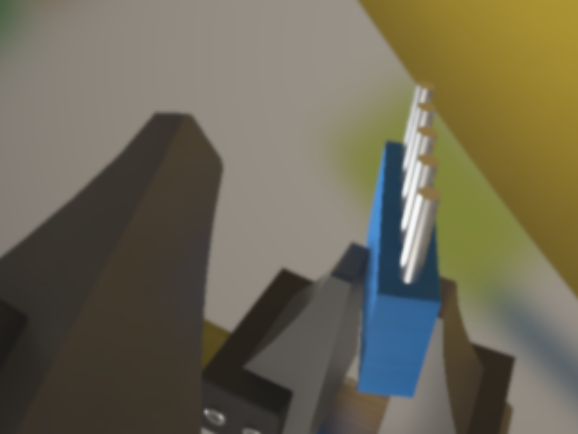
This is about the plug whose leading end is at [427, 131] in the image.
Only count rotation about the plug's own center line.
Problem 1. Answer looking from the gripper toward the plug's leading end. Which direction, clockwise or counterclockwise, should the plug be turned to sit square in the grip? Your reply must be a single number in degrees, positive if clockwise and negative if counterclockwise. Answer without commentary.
-17
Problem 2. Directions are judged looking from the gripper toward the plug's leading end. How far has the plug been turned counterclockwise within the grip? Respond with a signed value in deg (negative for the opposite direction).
-17
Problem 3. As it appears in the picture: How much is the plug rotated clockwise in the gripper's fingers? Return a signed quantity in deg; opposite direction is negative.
-17
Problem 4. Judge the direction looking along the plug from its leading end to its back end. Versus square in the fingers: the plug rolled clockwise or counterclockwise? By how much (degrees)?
17° counterclockwise
